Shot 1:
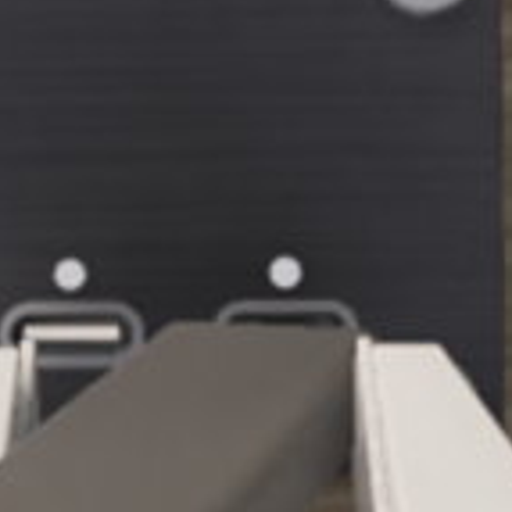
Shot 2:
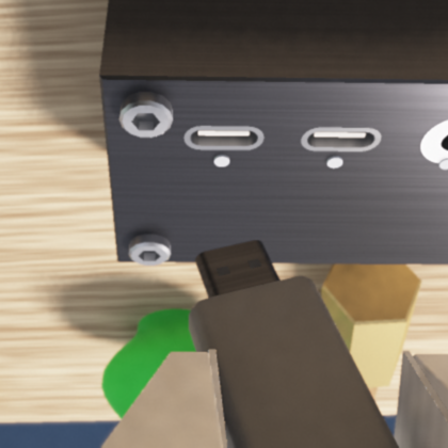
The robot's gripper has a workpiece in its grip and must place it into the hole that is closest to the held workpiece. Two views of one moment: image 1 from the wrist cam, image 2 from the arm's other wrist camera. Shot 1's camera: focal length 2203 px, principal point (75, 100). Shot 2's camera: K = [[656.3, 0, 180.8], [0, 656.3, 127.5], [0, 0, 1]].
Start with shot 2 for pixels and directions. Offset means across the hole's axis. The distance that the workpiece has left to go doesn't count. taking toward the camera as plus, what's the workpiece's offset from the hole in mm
-1.5 mm
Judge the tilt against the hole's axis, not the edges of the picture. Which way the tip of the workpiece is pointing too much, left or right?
It points too much to the left.
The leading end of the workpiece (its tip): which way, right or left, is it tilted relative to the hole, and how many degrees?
Left, 16°
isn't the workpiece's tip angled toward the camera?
no
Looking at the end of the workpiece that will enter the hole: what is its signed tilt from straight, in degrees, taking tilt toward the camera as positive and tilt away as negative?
-4°
